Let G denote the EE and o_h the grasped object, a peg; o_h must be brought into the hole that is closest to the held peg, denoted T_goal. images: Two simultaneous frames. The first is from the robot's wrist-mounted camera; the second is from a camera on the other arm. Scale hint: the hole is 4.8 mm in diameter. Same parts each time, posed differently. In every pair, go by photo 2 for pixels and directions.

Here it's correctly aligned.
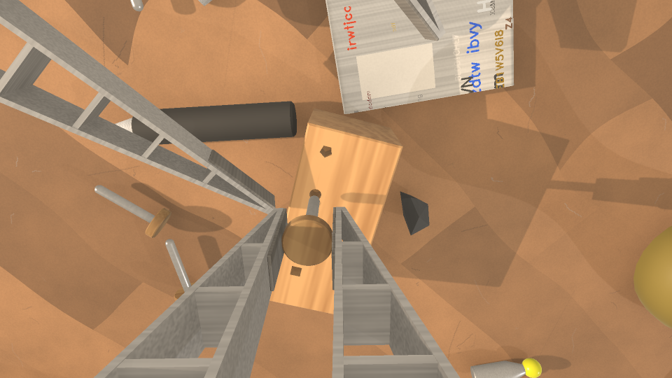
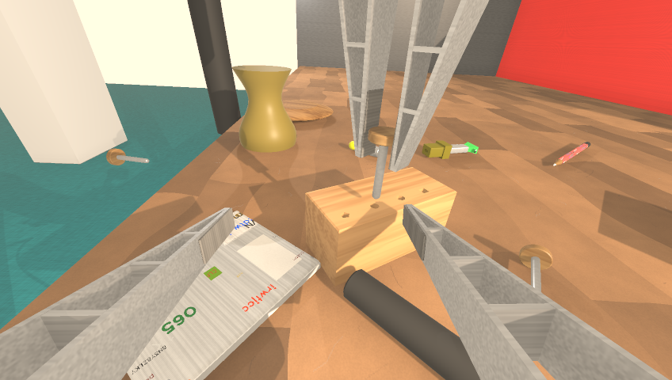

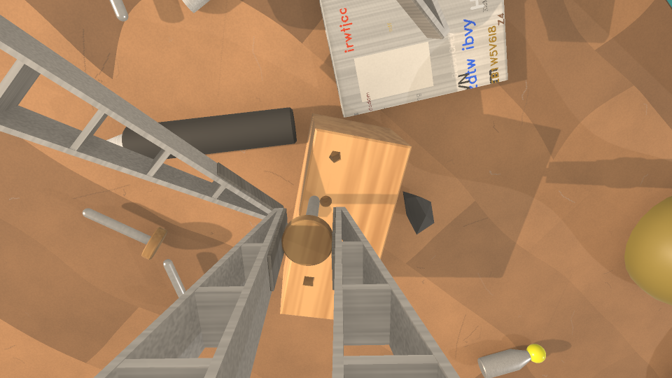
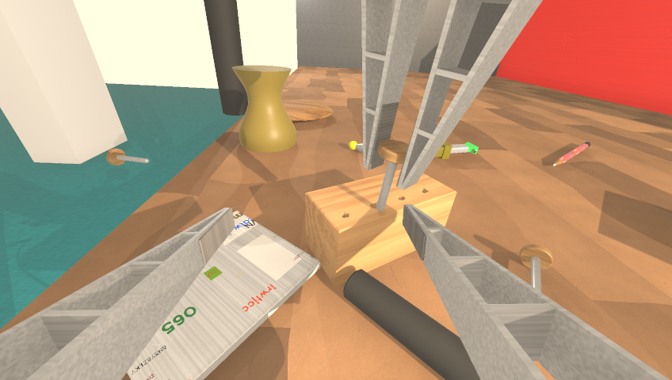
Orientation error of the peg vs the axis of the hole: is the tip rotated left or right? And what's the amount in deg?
Left, 5 degrees
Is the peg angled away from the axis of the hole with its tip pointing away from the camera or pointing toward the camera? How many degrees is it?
Away, 3 degrees
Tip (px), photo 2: [379, 210]
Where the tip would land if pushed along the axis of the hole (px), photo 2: [379, 210]

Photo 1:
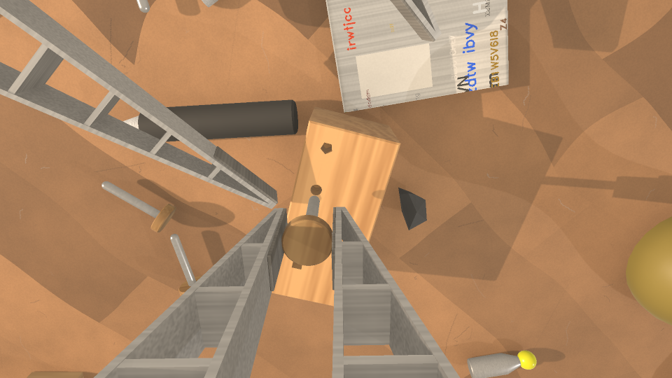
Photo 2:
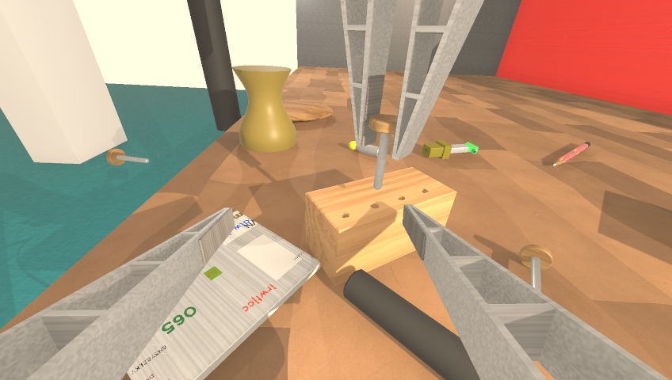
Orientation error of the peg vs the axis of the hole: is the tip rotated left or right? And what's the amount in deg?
0 degrees
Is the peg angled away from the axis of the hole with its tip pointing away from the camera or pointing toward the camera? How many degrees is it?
0 degrees
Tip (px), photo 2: [377, 189]
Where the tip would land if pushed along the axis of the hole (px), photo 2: [374, 206]

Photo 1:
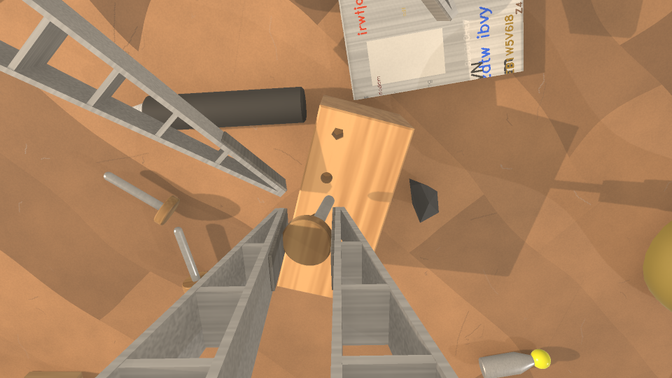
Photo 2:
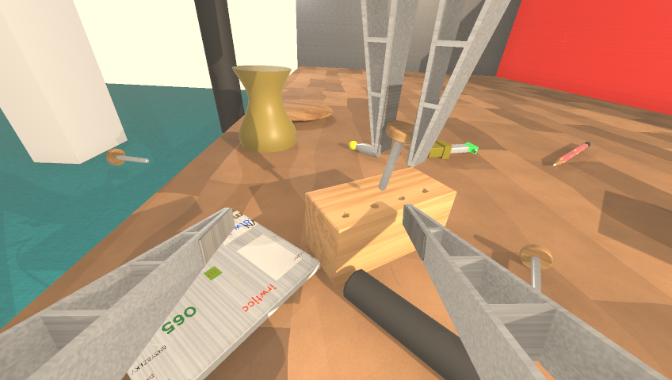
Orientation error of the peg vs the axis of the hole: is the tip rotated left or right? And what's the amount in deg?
Left, 9 degrees
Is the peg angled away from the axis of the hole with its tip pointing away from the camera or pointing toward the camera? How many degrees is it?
Away, 5 degrees
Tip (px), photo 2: [381, 189]
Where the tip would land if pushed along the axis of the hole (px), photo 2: [379, 200]

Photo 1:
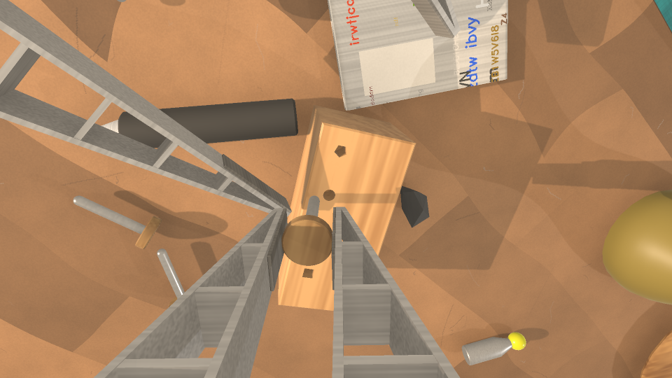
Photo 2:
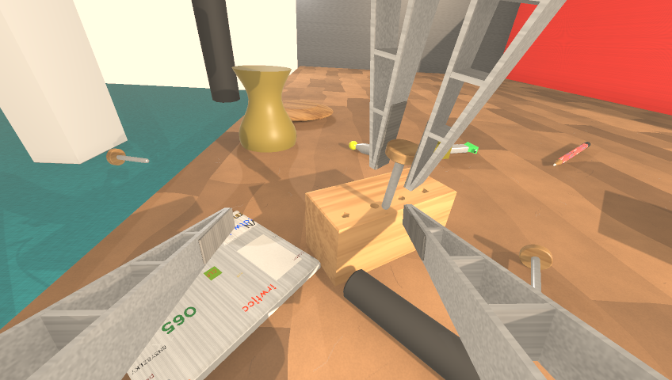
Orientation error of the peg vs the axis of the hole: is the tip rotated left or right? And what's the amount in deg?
Left, 6 degrees
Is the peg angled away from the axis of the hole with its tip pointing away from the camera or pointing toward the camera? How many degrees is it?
Away, 6 degrees
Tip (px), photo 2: [384, 208]
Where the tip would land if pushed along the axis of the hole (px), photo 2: [384, 210]

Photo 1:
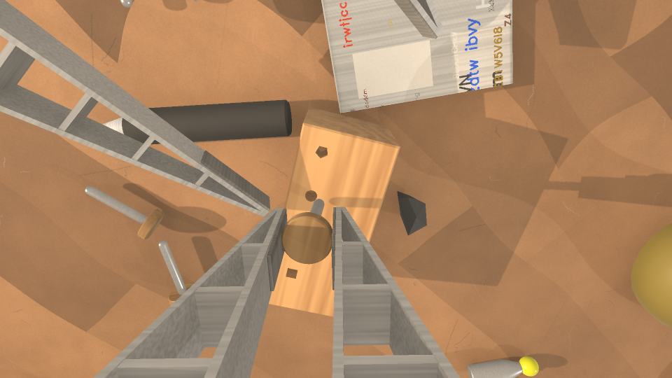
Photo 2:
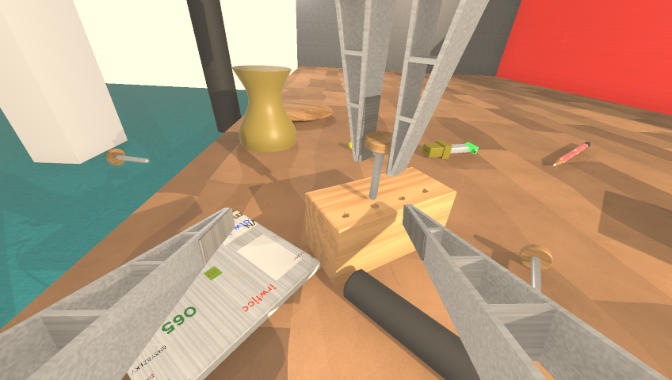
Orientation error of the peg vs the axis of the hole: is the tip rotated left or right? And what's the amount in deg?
Left, 1 degree
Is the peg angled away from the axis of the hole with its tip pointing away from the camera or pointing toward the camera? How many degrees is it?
Away, 6 degrees
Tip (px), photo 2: [372, 198]
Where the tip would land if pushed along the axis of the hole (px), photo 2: [372, 201]
